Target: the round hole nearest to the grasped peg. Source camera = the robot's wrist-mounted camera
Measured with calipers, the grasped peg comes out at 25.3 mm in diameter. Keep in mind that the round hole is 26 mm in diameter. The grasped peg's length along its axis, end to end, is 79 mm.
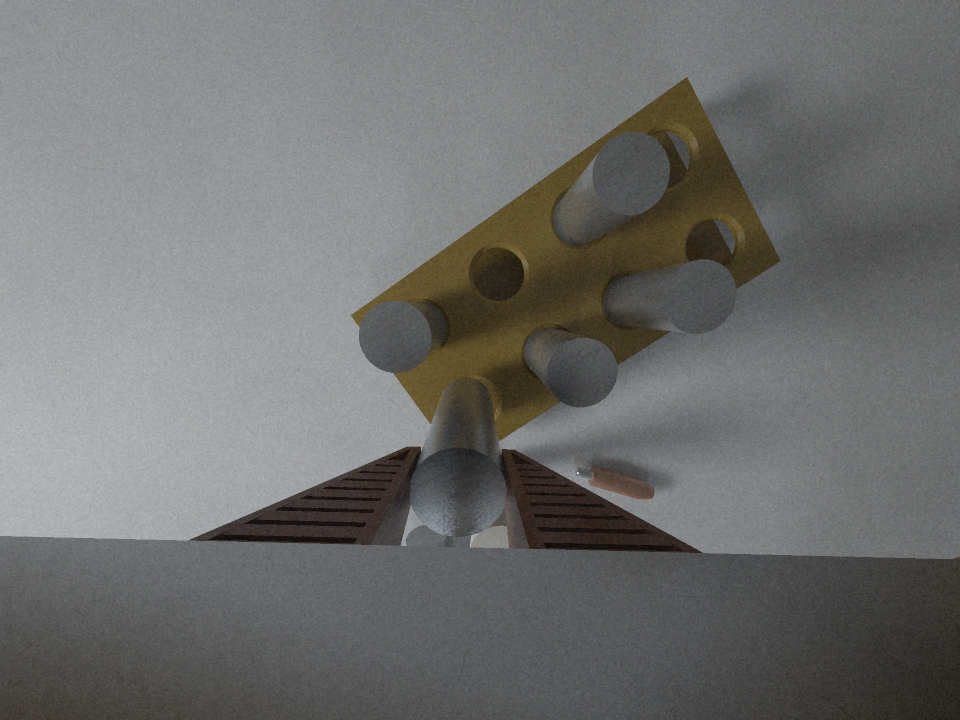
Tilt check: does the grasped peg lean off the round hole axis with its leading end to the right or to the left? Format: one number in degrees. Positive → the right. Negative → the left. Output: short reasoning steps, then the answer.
Leading end at (466, 402)
50 mm back along its center line: (462, 445)
If it were straight, that would be at (461, 443)
The difference has a component of 1.2 px to the right
At about 2.91 px/mm, that's 1.2 / 2.91 = 0.4 mm
Its rear end leans asin(0.4 / 50) = 0° that way
So: 0
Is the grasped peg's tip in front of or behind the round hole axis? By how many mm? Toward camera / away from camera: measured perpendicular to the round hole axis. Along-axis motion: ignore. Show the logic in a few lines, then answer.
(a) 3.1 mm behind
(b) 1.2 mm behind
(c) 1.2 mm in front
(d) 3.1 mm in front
Leading end at (466, 402), round hole at (473, 403)
Gap along the axis ≈ 9.6 mm
Pushed straight in, it lands at (466, 397)
Its miss has a component of 5.7 px toward the viewer
Scale that way ≈ 1.86 px/mm
Offset = 5.7 / 1.86 = 3.1 mm
So: d
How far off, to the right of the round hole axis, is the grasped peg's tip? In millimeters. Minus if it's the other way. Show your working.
Leading end at (466, 402), round hole at (473, 403)
Gap along the axis ≈ 9.6 mm
Pushed straight in, it lands at (466, 397)
Its miss has a component of 7.3 px to the left
Scale that way ≈ 1.92 px/mm
Offset = 7.3 / 1.92 = 3.8 mm
So: -3.8
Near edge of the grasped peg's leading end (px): (467, 377)
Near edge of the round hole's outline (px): (475, 379)
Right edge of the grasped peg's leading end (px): (491, 404)
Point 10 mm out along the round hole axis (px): (473, 409)
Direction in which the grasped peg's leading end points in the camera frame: [-0.02, -0.17, 0.98]
